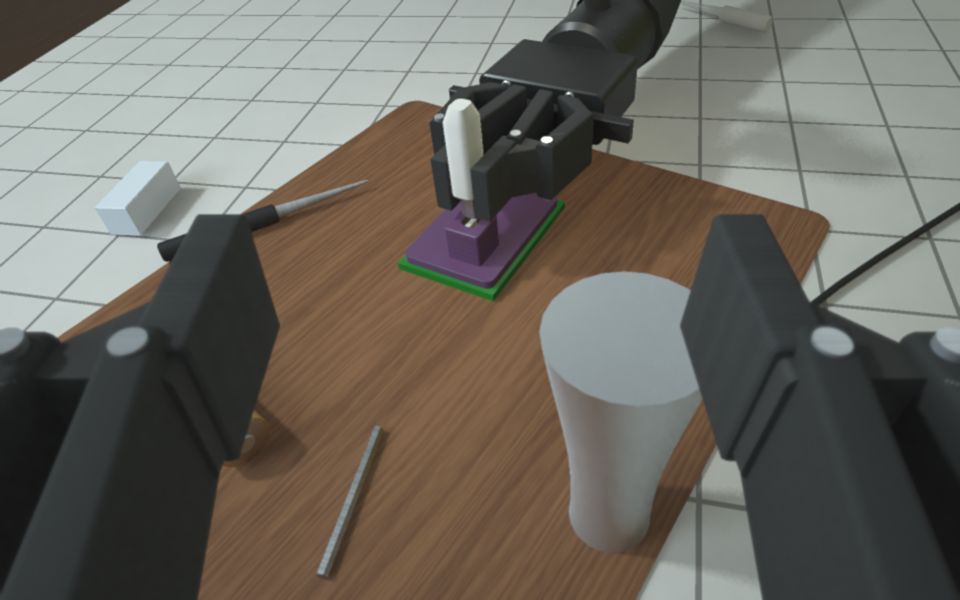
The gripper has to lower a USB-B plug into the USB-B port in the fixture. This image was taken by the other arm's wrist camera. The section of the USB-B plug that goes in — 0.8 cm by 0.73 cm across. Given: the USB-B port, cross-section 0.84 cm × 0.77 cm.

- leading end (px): (472, 212)
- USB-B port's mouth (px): (470, 221)
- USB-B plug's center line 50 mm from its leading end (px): (460, 111)
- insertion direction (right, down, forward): [0.08, 0.71, 0.70]
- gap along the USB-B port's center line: 0.003 m
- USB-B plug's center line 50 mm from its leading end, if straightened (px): (460, 111)
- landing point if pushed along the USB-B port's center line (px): (472, 218)
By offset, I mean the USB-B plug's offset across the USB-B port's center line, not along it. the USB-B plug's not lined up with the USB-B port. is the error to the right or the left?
to the right
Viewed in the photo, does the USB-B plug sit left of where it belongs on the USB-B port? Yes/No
No
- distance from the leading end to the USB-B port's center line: 0.002 m
